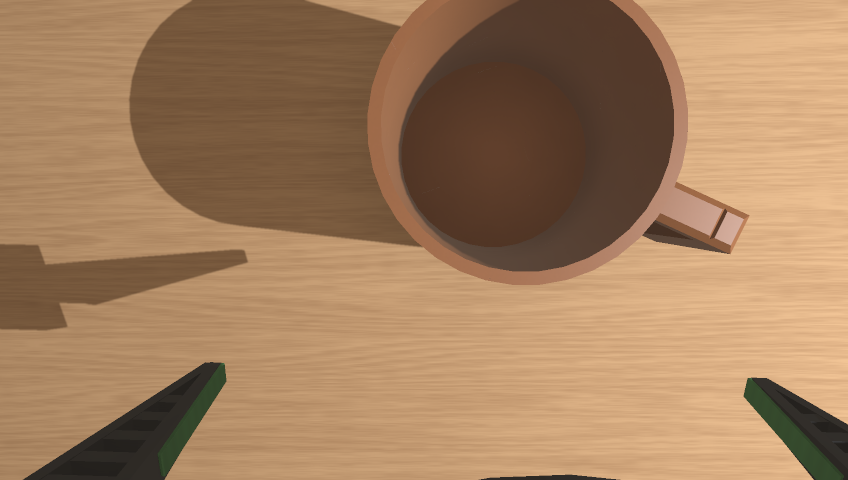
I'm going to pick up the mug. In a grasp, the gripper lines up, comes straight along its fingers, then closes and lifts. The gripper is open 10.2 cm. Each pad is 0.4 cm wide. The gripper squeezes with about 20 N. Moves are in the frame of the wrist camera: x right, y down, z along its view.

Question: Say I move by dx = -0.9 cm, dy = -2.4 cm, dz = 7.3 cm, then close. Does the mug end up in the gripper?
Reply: No
